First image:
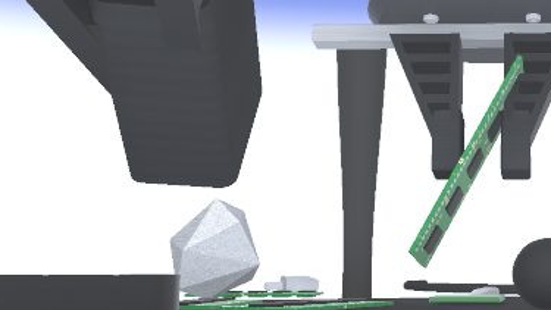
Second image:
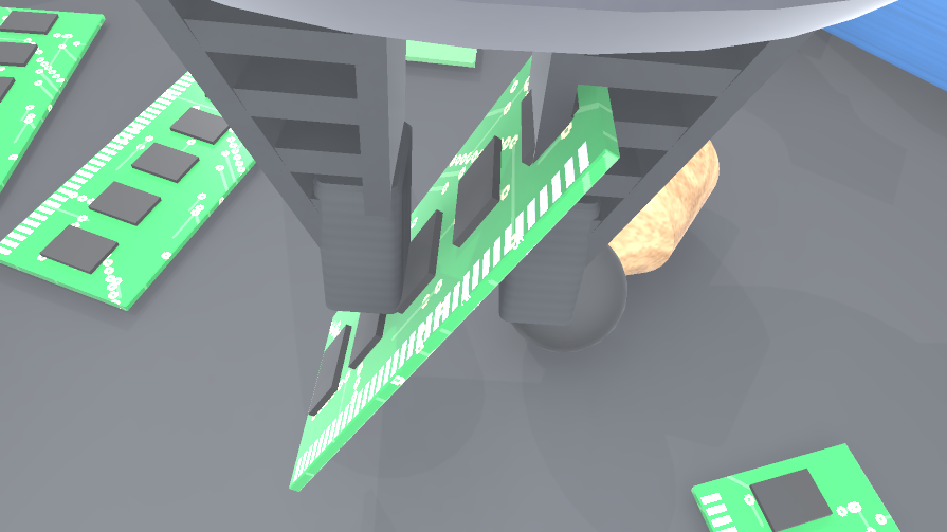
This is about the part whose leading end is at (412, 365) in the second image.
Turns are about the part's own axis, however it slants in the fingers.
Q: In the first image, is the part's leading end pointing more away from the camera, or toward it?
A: toward

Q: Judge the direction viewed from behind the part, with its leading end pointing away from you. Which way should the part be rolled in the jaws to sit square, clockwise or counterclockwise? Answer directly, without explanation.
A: clockwise

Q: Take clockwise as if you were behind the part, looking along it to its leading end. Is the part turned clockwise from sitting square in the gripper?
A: no
